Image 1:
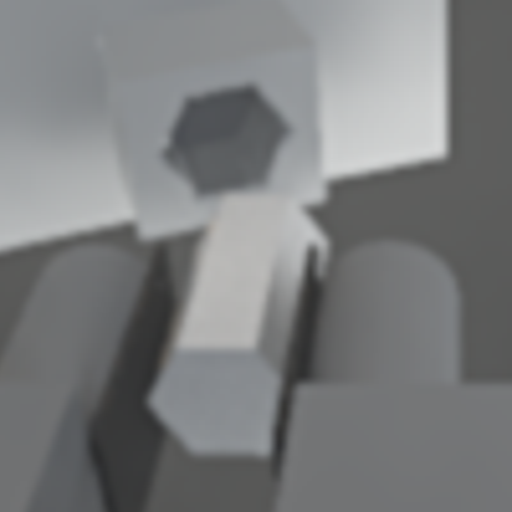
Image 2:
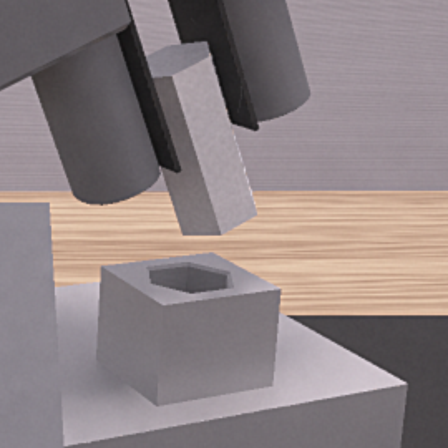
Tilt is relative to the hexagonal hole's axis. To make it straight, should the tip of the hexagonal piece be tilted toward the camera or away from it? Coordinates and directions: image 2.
The tip should be tilted 12° toward the camera.
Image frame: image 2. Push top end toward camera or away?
away
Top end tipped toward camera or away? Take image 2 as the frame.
toward
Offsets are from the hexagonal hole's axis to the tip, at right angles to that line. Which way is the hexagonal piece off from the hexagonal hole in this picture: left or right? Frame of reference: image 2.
right
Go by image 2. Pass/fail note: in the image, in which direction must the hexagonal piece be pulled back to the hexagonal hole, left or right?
Left
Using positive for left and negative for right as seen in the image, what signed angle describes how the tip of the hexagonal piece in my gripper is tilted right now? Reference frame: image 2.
-19°
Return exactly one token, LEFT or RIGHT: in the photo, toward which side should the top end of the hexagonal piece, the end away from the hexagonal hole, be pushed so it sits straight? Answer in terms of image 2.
RIGHT
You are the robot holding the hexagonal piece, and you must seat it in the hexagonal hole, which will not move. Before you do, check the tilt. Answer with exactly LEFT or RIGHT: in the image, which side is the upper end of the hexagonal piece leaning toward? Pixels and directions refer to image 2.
LEFT
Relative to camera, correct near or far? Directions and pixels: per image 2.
Far
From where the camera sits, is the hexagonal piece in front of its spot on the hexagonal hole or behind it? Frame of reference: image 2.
in front
